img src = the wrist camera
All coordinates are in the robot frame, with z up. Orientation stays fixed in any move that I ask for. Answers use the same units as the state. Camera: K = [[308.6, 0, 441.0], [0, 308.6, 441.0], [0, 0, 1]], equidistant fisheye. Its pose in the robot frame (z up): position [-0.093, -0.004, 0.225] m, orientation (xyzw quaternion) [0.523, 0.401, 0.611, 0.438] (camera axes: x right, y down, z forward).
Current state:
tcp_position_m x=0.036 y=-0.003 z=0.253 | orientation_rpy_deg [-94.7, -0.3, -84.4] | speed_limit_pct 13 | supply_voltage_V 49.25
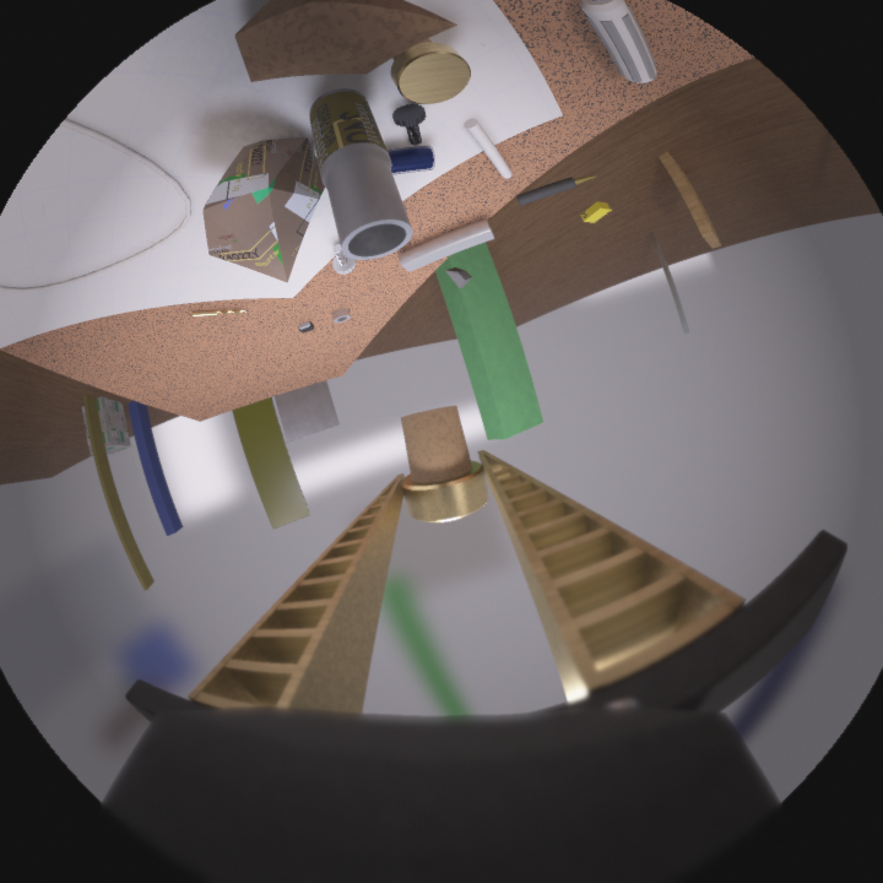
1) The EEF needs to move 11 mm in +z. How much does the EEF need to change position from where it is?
x=0.000 y=0.000 z=0.011
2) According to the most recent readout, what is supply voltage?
49.25 V
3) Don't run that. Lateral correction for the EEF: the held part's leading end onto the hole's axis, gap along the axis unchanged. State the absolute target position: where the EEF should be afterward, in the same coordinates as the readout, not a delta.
x=0.034 y=-0.003 z=0.253
